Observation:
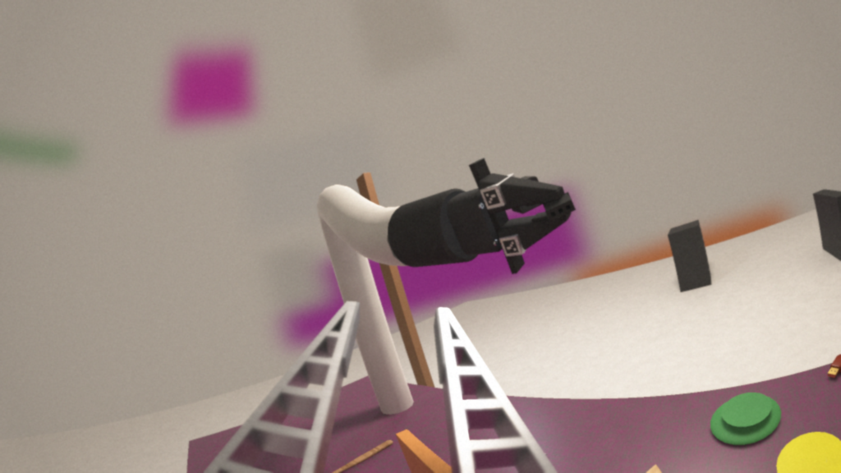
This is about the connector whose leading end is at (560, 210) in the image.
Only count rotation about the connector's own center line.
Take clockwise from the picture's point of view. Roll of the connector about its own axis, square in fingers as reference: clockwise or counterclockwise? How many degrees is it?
Counterclockwise, 5.5°
